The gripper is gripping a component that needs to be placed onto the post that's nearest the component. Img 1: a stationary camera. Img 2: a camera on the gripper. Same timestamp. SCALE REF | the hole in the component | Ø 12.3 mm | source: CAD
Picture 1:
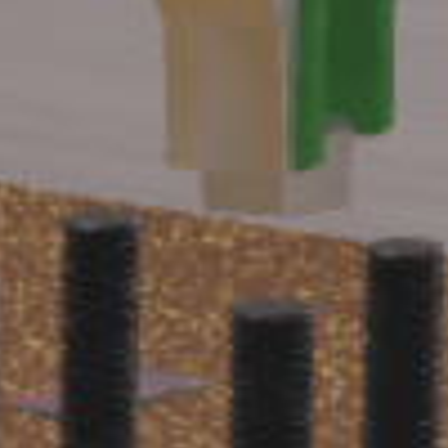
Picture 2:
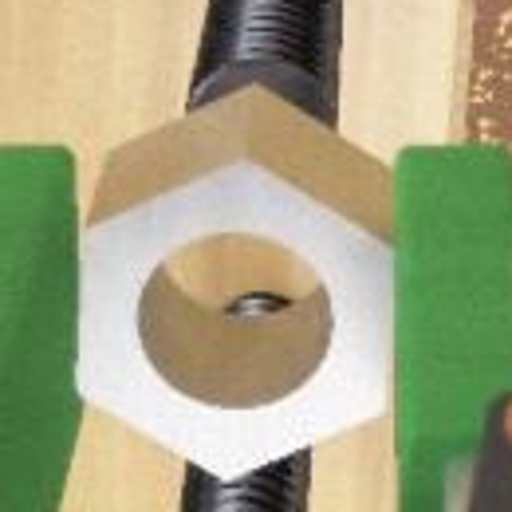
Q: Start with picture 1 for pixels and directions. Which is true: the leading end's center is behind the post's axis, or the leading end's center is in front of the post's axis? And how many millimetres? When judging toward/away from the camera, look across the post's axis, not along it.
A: 0 mm
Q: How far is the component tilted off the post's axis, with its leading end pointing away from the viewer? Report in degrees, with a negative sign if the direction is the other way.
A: 0
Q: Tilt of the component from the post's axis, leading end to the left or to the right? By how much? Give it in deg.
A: 0°
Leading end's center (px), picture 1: [274, 201]
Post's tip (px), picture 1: [272, 306]
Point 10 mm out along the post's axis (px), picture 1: [273, 231]
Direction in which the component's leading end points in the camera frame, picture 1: [-0.02, 1.00, 0.06]
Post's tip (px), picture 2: [260, 132]
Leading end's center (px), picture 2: [246, 233]
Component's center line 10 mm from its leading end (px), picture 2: [235, 320]
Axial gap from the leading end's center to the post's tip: 14 mm
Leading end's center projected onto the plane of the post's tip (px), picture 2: [260, 133]
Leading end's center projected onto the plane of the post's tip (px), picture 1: [272, 306]
